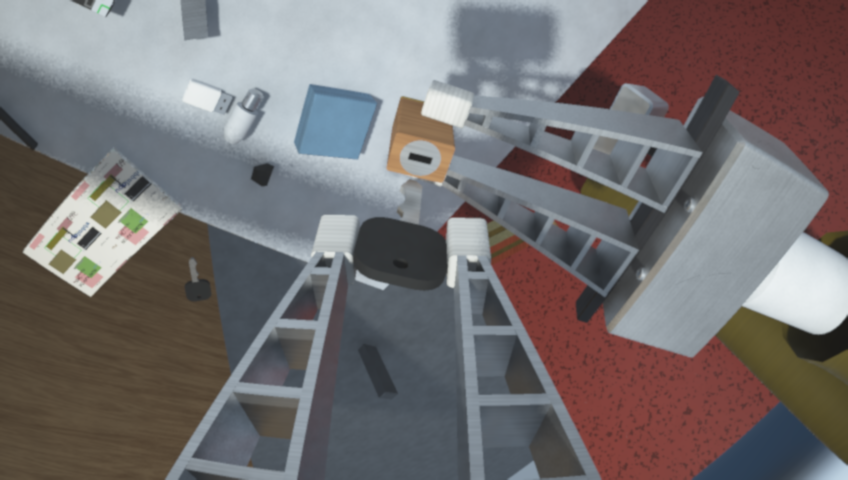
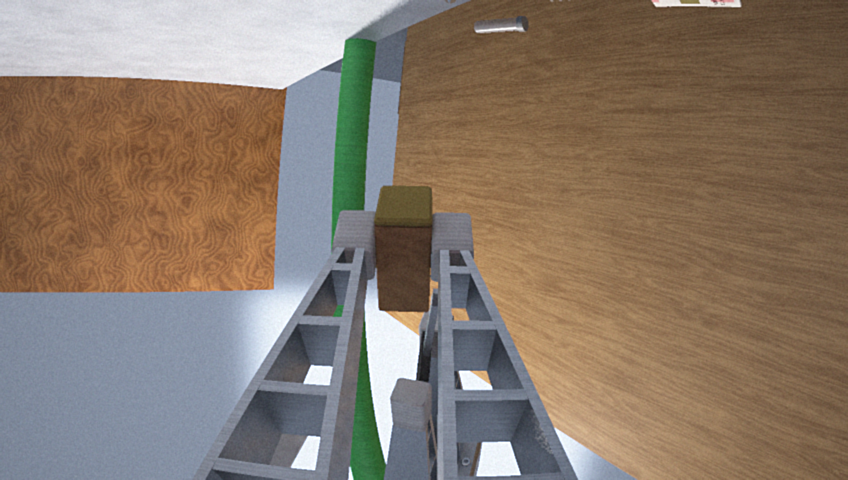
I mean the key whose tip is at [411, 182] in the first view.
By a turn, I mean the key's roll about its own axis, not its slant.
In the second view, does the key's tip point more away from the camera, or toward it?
toward
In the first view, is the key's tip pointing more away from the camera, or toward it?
away
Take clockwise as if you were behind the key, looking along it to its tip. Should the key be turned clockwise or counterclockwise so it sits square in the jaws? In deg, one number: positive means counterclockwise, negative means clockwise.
13
